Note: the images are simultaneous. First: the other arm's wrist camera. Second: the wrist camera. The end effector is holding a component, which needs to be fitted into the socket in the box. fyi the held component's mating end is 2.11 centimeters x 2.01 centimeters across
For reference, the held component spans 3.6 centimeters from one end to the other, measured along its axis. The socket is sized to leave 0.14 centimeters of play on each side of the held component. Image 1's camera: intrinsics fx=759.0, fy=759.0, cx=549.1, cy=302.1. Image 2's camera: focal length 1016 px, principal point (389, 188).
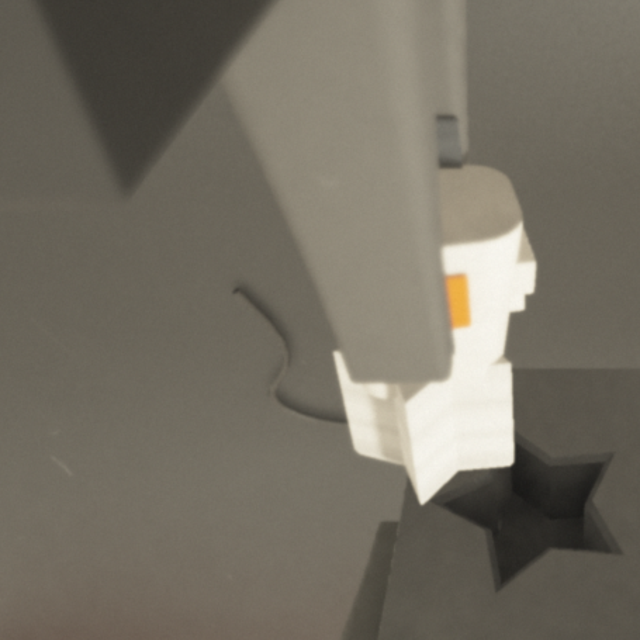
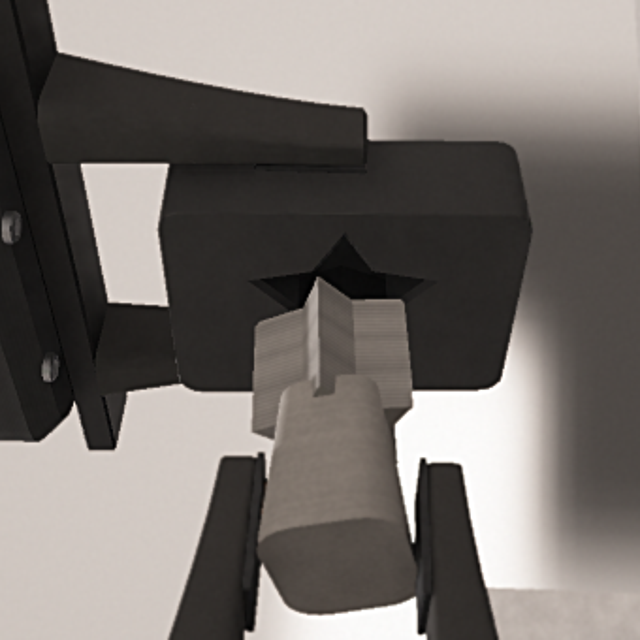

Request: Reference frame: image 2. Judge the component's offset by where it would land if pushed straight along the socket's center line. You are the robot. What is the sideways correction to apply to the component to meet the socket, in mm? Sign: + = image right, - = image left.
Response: +1.4 mm
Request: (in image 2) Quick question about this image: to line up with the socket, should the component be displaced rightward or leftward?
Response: It should be displaced rightward.
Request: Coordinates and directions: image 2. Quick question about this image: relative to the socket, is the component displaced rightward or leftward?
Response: It's displaced leftward.
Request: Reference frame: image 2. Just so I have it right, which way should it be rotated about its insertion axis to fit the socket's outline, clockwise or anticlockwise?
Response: Clockwise
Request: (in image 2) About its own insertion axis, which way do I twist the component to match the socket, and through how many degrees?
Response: Clockwise, through 12.7 degrees.
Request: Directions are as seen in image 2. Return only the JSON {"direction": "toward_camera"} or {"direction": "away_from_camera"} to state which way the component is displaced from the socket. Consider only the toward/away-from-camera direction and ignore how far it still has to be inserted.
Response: {"direction": "toward_camera"}
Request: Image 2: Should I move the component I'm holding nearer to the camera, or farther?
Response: I should move it farther.
